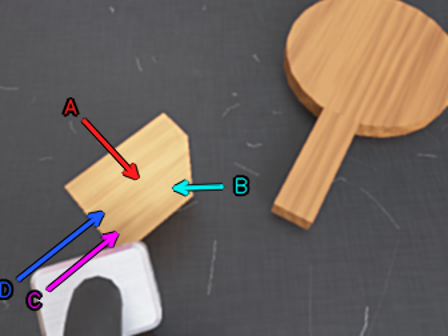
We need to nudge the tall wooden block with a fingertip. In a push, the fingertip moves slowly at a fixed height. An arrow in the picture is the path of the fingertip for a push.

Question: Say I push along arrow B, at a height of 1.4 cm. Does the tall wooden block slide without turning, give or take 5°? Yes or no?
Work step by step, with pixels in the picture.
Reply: The push goes from (221, 186) to (175, 188).
In the picture, it goes mostly left.
The center of mass is at (139, 191). Projected to the push's height, it's at (146, 207).
The push's line passes above the center of mass.
Pushing left, above the center of mass, turns it counterclockwise.
Answer: No
